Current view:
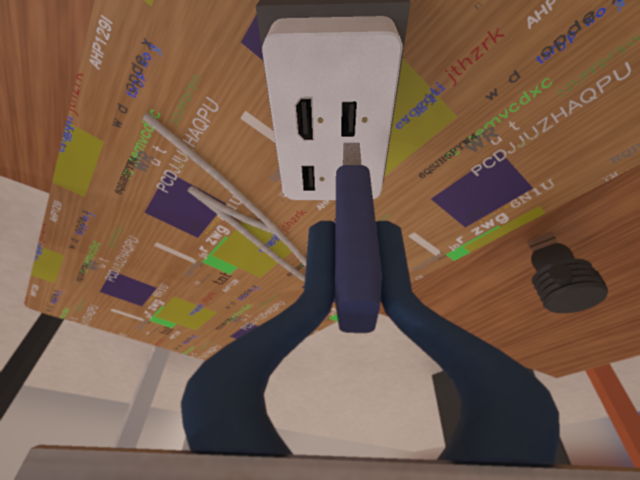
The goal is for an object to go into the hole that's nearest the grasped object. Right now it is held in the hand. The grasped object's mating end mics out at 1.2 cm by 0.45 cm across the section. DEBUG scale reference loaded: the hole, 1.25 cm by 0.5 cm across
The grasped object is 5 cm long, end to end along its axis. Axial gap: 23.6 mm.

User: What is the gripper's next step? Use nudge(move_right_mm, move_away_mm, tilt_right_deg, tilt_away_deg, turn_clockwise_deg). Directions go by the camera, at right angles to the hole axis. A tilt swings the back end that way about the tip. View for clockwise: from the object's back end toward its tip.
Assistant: nudge(0.0, -0.2, 0, 0, 0)
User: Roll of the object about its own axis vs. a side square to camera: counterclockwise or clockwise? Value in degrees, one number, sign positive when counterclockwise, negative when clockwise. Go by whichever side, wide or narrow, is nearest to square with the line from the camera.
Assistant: -5
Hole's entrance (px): (348, 119)
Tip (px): (350, 160)
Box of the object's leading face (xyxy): [342, 141, 359, 177]
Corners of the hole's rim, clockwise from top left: (341, 101), (357, 101), (355, 136), (340, 136)
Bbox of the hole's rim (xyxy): [340, 101, 357, 136]
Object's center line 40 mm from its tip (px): (356, 275)
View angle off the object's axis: 34°
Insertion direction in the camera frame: [0.04, -0.74, 0.67]
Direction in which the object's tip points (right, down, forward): [0.04, -0.74, 0.67]
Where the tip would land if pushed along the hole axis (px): (348, 120)
